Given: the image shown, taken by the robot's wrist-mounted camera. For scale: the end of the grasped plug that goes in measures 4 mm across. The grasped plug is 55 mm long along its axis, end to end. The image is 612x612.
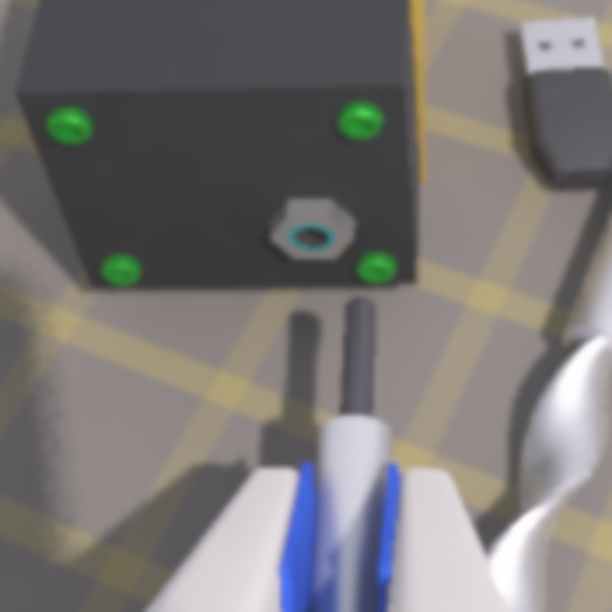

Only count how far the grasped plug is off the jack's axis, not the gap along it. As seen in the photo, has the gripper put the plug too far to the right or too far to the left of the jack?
It has put it too far to the right.
